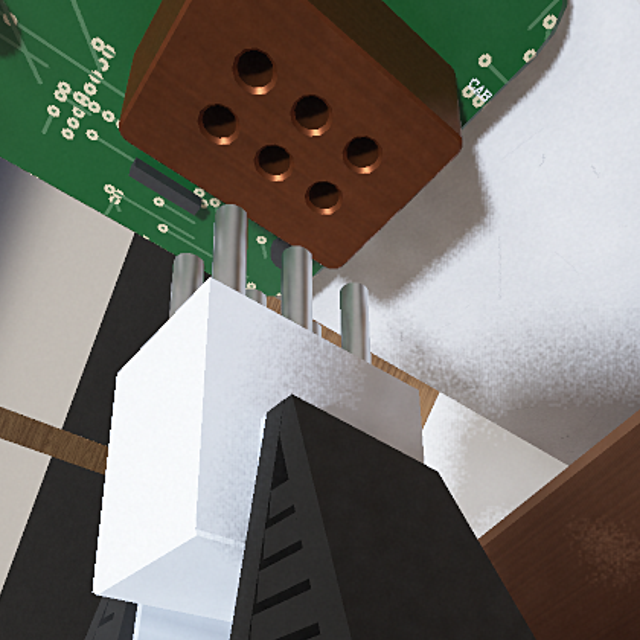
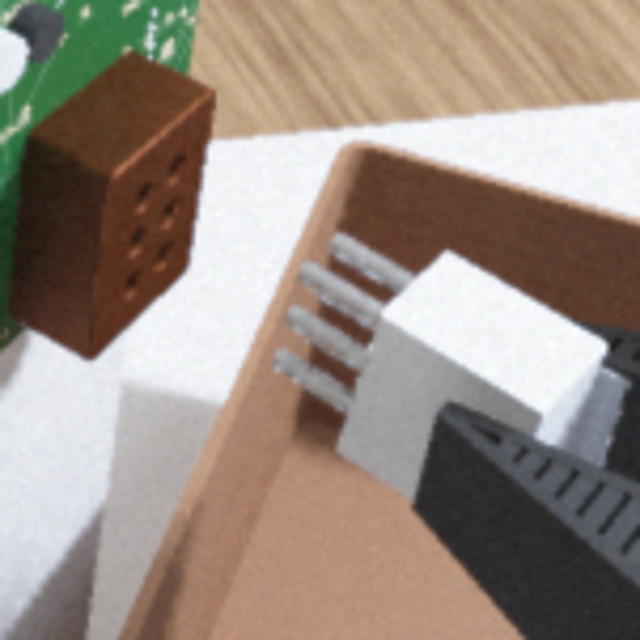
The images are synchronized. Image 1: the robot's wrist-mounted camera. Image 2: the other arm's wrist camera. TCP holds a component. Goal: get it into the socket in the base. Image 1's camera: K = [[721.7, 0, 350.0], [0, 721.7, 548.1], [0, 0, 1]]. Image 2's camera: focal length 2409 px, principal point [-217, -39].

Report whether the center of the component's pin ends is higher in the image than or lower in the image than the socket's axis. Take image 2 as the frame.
Higher
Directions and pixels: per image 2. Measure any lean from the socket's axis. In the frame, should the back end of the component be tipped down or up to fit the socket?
up
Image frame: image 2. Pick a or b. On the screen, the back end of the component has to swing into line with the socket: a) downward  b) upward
b
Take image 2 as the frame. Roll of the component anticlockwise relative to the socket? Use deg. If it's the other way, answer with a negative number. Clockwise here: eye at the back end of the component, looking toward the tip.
-2.4
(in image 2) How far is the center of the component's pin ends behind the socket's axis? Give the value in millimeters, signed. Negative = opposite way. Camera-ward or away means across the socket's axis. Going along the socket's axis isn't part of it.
-1.0
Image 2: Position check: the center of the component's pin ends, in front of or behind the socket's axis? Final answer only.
In front
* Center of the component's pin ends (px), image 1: [273, 278]
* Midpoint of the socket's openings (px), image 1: [292, 140]
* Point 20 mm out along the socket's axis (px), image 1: [286, 257]
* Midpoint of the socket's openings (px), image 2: [153, 227]
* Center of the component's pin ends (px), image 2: [306, 300]
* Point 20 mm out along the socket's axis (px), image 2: [277, 293]
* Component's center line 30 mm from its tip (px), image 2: [505, 422]
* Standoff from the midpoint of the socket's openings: 24.2 mm
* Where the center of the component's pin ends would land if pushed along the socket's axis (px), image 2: [154, 220]
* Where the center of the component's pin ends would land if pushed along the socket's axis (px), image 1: [283, 133]
